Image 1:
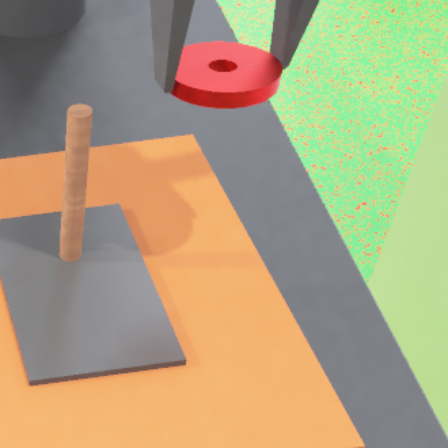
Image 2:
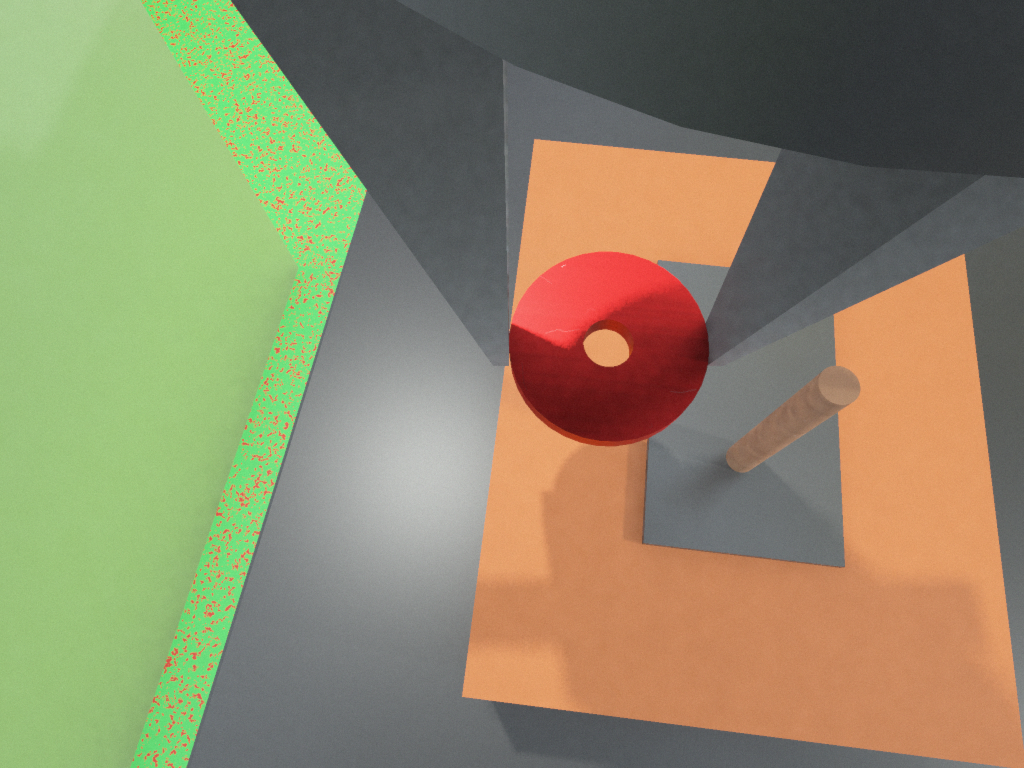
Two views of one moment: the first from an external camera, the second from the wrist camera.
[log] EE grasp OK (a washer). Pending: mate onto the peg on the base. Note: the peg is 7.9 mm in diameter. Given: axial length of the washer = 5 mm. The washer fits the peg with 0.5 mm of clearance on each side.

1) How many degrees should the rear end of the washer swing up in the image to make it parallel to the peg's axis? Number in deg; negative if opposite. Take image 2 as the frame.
5

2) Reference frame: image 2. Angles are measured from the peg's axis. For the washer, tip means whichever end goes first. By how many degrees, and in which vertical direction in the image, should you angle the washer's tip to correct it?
5° down

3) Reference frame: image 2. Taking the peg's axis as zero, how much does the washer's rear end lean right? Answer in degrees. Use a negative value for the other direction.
-1

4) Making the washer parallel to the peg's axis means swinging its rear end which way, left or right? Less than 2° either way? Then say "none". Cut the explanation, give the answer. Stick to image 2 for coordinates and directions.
none

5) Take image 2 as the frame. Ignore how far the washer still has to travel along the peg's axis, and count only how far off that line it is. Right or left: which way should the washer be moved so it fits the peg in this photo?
right

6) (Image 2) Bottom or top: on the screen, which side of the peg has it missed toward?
top
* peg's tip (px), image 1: [80, 110]
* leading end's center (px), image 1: [220, 82]
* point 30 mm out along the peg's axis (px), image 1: [86, 21]
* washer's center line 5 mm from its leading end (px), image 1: [222, 67]
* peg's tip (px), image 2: [839, 385]
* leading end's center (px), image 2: [605, 352]
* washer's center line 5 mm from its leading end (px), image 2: [608, 343]
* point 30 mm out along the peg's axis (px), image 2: [930, 317]
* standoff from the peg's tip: 4 mm
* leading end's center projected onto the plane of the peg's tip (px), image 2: [602, 359]
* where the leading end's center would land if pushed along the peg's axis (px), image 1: [218, 93]

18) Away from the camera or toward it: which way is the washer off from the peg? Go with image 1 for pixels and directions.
away
